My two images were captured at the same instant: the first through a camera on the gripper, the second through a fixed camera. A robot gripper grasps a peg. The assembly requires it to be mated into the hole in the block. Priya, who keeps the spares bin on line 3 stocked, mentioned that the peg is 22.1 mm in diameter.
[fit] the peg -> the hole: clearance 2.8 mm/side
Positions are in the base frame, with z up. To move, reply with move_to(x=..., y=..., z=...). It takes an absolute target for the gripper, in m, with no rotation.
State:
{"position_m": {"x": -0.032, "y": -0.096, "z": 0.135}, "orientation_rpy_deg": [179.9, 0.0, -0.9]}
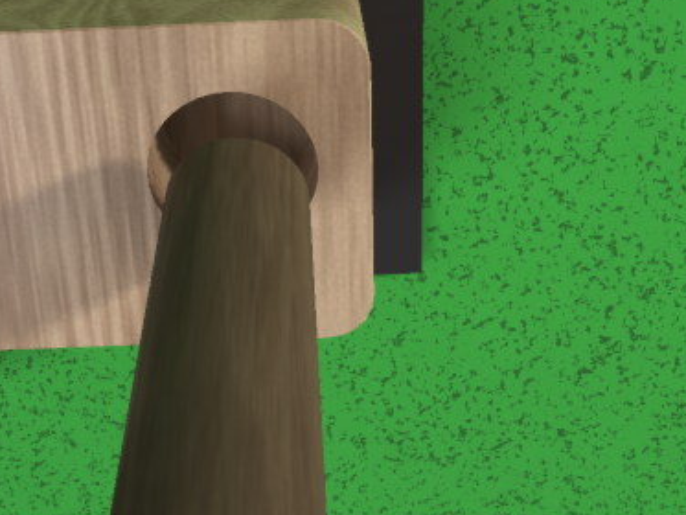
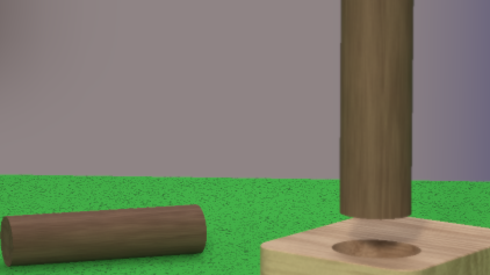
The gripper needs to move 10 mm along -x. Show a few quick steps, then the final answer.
Now at {"x": -0.032, "y": -0.096, "z": 0.135}
Move by {"x": -0.010, "y": 0.000, "z": 0.000}
x: -0.032 - 0.010 = -0.042
y: -0.096 + 0.000 = -0.096
z: 0.135 + 0.000 = 0.135
Answer: move_to(x=-0.042, y=-0.096, z=0.135)
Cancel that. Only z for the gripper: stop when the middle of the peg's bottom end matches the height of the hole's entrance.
move_to(x=-0.032, y=-0.096, z=0.123)
